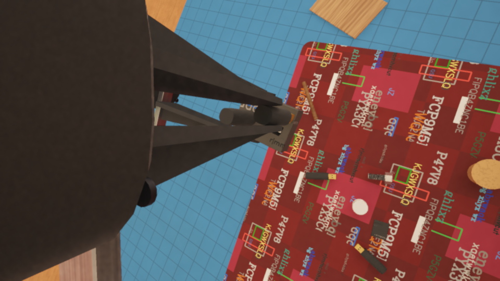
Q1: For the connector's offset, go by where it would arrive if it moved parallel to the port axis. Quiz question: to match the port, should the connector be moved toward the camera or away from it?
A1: Away from it
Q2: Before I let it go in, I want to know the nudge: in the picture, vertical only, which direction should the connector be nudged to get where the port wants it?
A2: Down
